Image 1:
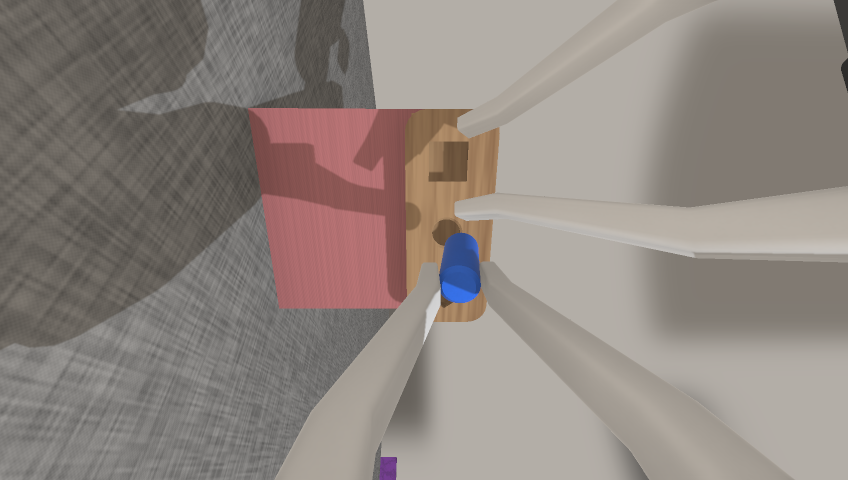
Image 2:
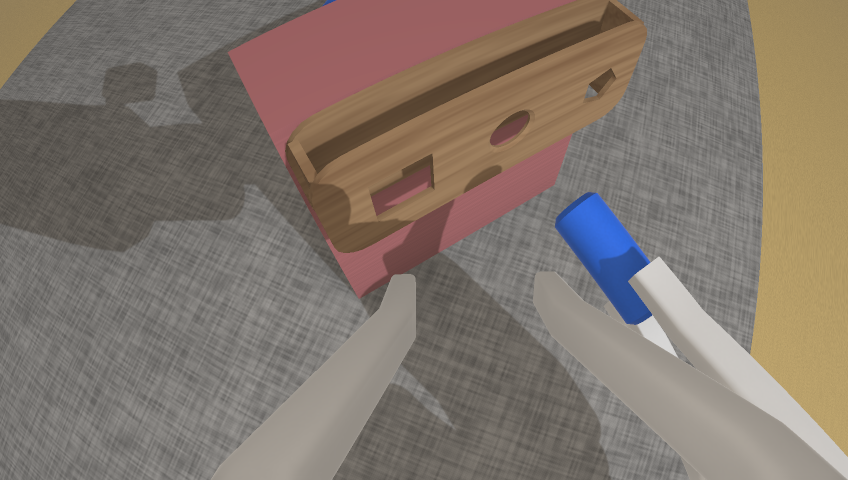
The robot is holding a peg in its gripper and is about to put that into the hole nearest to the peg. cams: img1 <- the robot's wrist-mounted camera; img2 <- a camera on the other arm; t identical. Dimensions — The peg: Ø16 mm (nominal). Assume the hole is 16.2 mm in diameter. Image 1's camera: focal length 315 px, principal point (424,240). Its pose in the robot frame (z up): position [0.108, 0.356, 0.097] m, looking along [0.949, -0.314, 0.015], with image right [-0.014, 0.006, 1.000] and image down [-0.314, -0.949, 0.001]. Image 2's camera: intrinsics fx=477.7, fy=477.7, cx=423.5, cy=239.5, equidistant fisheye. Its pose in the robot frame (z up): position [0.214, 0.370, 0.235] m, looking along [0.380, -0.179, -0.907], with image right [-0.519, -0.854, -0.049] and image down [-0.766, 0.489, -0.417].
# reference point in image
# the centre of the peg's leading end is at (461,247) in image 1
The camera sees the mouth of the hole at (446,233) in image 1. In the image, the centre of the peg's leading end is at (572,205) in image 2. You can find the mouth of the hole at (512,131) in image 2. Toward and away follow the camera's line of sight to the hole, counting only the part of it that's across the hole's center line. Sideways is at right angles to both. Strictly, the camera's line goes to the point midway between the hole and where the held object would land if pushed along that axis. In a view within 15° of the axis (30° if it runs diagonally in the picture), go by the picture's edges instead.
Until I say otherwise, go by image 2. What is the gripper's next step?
Swing the peg's tail end 9.0 degrees towards the camera, pivoting on its leading end. Shift the peg 0.7 mm right and 5.5 mm away from the camera. Then slide it straight in.
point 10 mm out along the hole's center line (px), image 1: (447,238)
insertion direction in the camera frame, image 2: [-0.52, -0.77, 0.38]
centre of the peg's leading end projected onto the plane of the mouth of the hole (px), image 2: (505,127)
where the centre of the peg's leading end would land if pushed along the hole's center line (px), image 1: (454,227)
